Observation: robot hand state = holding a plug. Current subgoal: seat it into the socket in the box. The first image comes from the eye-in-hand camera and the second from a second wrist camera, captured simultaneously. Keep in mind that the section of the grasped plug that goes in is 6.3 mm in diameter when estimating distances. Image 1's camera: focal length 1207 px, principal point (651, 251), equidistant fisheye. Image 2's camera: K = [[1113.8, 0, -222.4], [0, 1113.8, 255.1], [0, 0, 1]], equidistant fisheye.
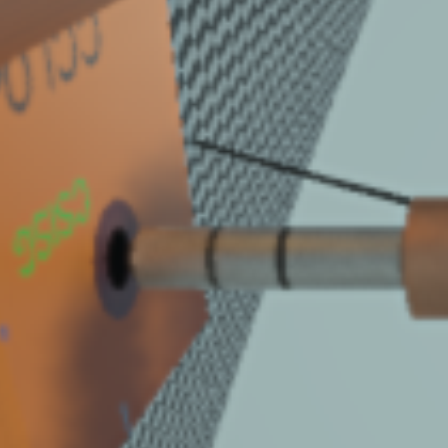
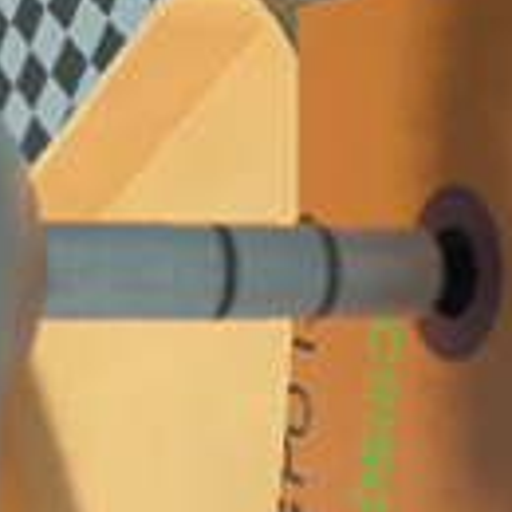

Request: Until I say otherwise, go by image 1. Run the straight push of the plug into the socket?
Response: Yes. It's lined up and straight, so push it straight in.
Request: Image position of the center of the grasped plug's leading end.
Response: (137, 257)
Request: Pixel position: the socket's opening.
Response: (118, 258)
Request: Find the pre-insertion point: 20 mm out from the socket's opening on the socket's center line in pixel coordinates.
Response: (297, 259)
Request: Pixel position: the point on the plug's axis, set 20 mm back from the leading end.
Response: (318, 258)
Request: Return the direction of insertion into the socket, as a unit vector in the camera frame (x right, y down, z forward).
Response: [-1.00, 0.00, -0.01]
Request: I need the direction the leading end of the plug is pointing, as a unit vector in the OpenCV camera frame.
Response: [-1.00, 0.00, 0.00]
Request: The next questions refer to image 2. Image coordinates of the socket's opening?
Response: (451, 272)
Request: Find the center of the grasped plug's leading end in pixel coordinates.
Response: (426, 272)
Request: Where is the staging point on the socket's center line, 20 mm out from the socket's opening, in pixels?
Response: (202, 270)
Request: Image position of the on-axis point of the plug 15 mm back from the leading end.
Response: (239, 271)
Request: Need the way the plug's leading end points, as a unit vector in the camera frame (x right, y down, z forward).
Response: [1.00, 0.01, 0.01]
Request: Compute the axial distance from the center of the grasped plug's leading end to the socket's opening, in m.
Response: 0.0022 m
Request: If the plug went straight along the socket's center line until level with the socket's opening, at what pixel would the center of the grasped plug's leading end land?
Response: (450, 272)
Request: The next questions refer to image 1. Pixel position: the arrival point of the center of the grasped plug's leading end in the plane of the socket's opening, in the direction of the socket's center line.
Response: (118, 257)
